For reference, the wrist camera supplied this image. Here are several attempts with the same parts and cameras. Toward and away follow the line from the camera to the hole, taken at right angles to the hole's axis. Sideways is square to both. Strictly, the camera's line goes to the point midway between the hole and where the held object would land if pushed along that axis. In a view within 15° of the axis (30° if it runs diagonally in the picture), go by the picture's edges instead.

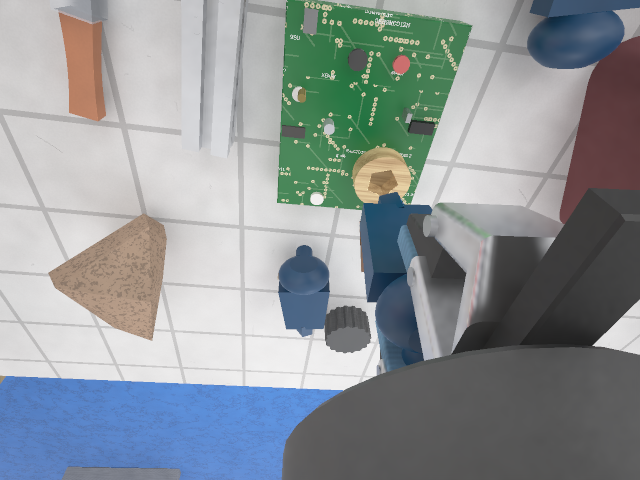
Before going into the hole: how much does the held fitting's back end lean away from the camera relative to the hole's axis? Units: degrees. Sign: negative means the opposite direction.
-1
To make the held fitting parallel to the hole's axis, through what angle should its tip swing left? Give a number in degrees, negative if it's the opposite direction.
-1
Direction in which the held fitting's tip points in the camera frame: [-0.04, -0.62, 0.78]

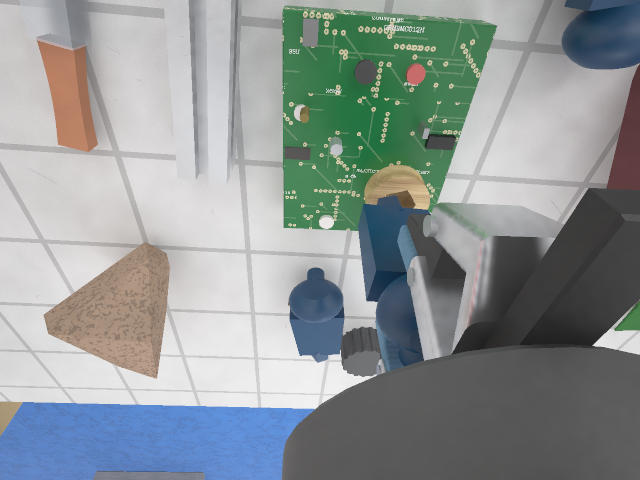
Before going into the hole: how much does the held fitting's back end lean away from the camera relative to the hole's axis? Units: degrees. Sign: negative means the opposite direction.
-2
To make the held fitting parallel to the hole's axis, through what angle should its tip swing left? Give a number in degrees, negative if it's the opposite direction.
-3
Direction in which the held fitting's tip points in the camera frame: [-0.05, -0.60, 0.80]

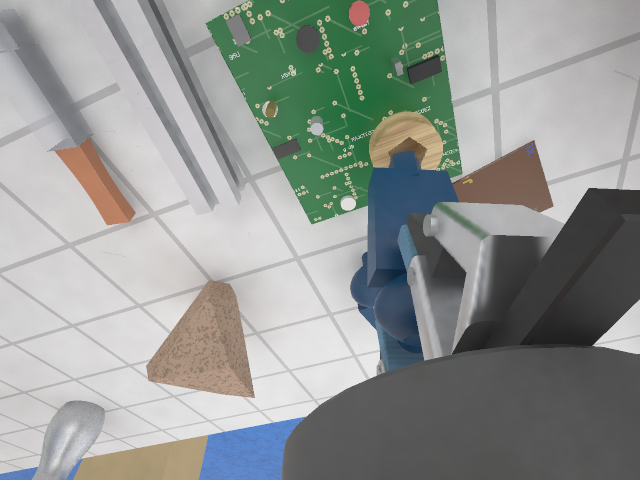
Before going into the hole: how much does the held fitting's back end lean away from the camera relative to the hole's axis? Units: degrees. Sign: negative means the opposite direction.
16
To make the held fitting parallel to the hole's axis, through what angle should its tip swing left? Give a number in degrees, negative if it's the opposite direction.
10
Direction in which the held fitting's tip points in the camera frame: [0.00, -0.85, 0.52]

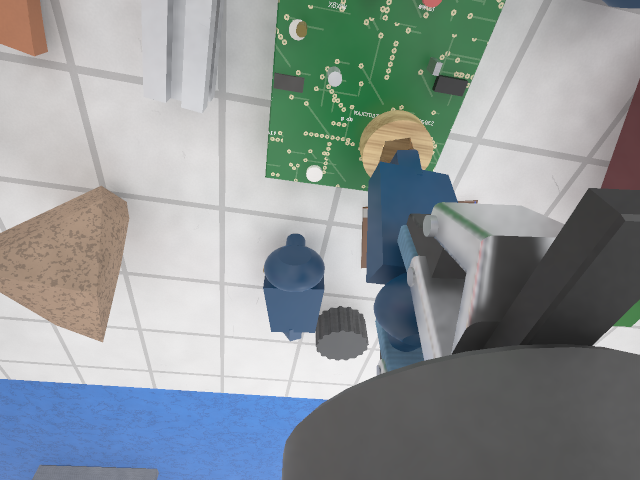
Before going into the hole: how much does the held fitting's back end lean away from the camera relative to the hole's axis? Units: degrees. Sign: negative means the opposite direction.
16
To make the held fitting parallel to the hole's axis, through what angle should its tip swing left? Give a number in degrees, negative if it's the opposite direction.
12
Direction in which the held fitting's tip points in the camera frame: [0.01, -0.86, 0.51]

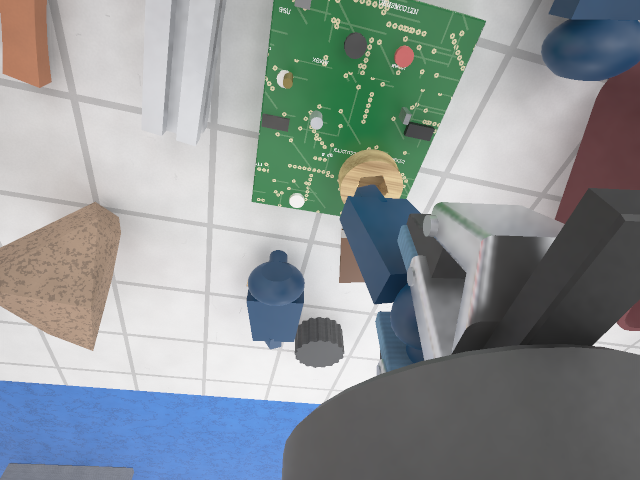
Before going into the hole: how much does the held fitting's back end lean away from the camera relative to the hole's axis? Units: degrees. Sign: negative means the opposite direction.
8
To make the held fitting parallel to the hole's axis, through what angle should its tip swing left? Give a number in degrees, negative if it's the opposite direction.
-13
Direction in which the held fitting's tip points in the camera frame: [-0.29, -0.66, 0.69]
